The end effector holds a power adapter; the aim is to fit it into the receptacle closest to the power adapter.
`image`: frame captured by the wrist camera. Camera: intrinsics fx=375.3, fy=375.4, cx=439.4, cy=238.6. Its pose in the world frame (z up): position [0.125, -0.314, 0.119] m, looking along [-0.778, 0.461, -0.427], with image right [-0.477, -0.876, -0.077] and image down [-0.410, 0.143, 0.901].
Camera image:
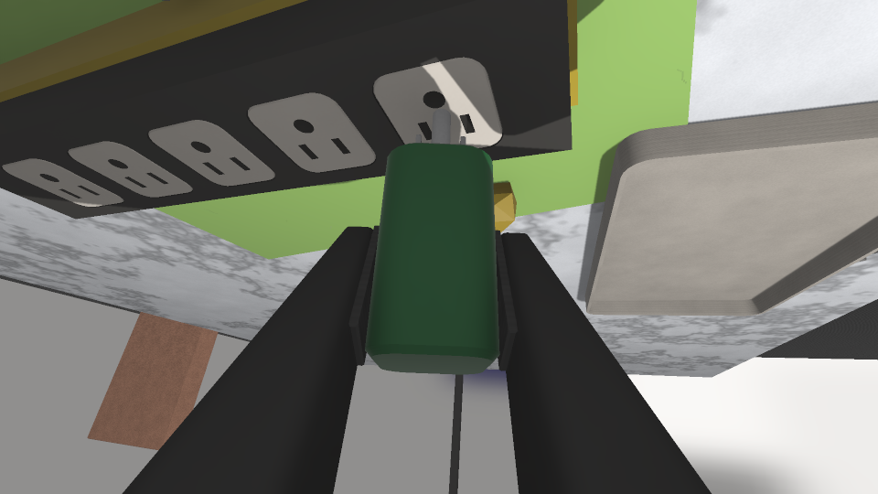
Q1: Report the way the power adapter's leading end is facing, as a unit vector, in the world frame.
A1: [0.01, 0.05, -1.00]
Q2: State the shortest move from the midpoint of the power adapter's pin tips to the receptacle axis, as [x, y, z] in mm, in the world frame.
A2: [1.1, -0.2, 0.0]
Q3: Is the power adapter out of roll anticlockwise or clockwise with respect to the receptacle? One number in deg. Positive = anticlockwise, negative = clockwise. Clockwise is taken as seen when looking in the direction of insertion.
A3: -20
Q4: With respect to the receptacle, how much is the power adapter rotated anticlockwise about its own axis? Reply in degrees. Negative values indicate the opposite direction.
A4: -20
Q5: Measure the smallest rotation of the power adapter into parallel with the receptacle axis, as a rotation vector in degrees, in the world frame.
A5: [-3, 0, 0]
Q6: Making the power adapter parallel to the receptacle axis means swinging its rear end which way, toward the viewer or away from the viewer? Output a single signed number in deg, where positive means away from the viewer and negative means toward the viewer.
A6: 1
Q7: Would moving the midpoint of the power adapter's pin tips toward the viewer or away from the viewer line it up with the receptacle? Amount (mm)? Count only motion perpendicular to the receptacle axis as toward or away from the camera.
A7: 1 mm toward
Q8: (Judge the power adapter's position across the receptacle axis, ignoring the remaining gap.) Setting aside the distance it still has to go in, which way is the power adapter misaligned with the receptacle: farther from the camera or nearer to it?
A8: Farther
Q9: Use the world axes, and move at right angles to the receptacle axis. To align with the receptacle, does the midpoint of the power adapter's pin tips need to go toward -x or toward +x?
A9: +x
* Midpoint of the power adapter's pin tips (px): (441, 129)
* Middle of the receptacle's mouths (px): (441, 115)
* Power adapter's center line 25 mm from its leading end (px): (438, 206)
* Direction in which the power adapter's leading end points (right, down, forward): [0.03, -0.90, 0.44]
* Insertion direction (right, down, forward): [0.08, -0.90, 0.43]
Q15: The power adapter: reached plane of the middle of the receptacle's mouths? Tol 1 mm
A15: No
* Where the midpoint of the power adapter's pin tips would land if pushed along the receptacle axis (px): (442, 118)
